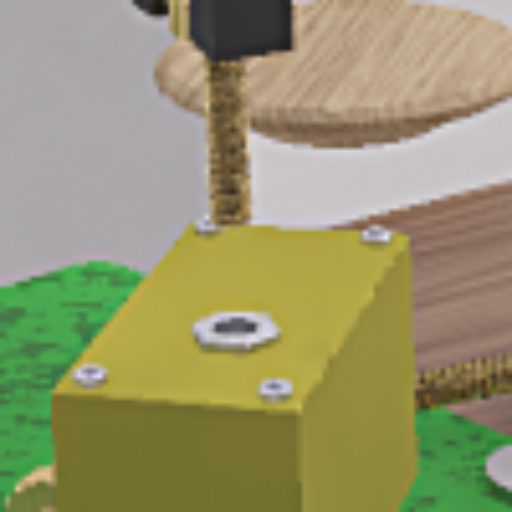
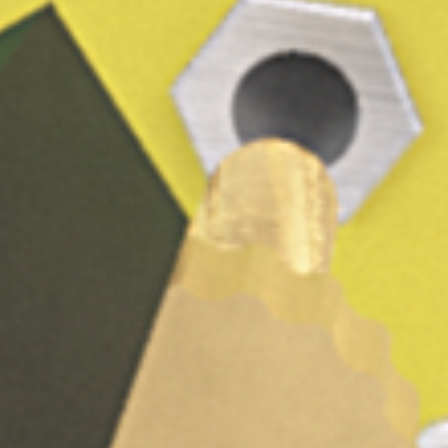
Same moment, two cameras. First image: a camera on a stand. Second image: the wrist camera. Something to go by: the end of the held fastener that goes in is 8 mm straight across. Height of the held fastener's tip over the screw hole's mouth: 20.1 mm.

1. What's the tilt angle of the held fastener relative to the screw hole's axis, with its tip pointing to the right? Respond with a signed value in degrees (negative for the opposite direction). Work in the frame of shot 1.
0
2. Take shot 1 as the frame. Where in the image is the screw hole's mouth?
(235,327)
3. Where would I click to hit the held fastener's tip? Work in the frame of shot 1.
(231,221)
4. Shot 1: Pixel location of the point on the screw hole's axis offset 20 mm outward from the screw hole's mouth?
(231,222)
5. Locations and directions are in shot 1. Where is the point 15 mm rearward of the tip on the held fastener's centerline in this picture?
(227,141)
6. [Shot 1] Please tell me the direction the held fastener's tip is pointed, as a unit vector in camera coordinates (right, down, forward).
[0.03, 0.98, 0.20]
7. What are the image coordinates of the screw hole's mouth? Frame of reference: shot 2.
(295,113)
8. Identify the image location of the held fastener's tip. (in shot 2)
(271,203)
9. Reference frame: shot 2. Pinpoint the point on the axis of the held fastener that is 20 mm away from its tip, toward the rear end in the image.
(241,320)
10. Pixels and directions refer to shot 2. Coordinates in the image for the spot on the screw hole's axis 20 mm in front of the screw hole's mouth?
(271,203)
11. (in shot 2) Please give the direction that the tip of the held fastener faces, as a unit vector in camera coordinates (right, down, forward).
[0.00, -0.37, 0.93]
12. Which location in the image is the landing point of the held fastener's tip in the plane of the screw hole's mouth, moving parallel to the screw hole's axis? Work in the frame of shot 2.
(295,113)
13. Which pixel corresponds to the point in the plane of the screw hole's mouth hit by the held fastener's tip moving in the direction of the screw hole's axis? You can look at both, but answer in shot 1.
(235,327)
